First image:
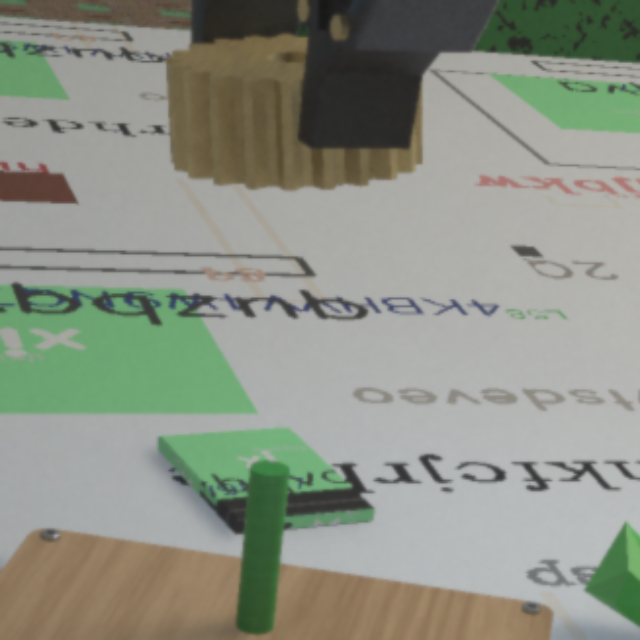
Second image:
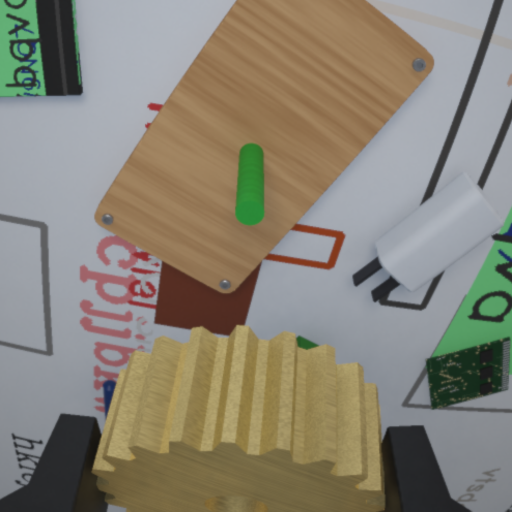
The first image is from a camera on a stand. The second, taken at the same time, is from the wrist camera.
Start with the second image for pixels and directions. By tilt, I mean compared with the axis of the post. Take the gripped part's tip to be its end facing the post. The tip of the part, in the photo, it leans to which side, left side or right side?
right
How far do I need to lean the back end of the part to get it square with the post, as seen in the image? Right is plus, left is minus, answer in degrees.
4°
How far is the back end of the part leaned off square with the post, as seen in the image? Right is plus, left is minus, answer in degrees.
-4°
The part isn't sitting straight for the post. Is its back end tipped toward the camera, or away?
Away
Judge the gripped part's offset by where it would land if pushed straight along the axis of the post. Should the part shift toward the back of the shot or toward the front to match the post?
Toward the front
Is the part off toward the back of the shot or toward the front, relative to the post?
Toward the back
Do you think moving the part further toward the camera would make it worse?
No
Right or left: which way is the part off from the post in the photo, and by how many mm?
Right, 1 mm
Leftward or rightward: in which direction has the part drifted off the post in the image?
Rightward
